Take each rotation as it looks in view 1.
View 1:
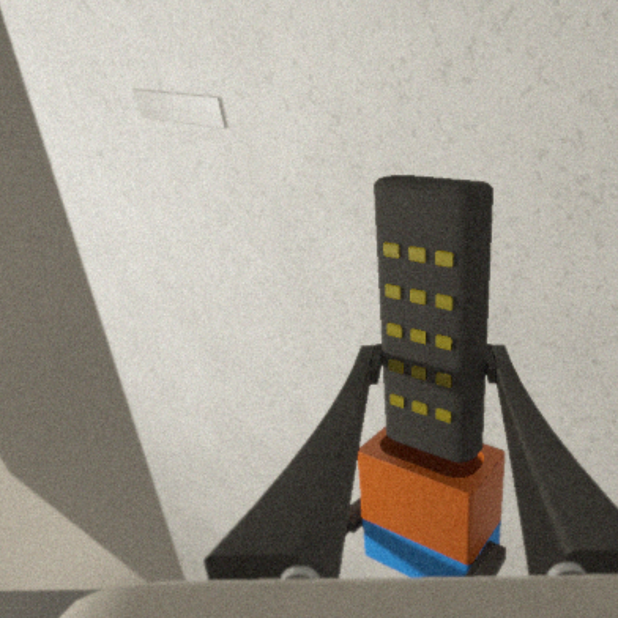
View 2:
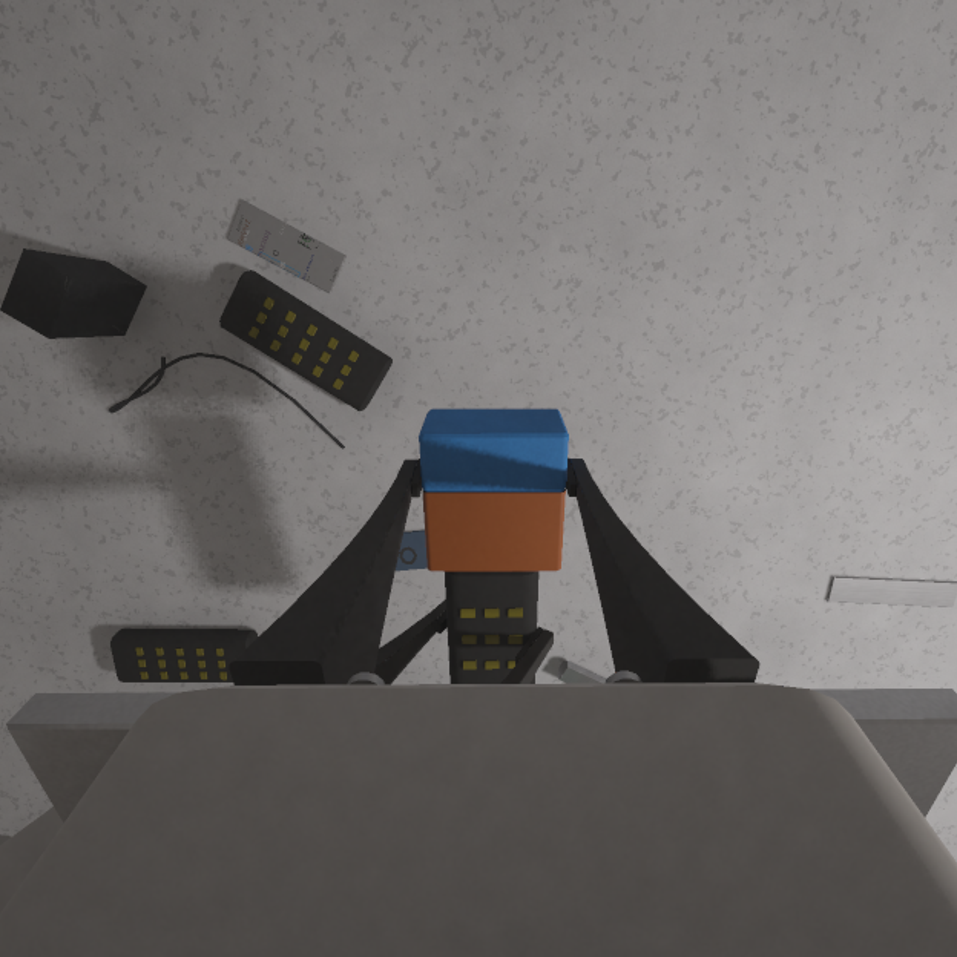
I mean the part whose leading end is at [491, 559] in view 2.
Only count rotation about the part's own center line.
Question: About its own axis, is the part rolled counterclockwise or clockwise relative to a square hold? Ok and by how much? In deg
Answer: clockwise, 31 deg
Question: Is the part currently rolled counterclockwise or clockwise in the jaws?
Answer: clockwise
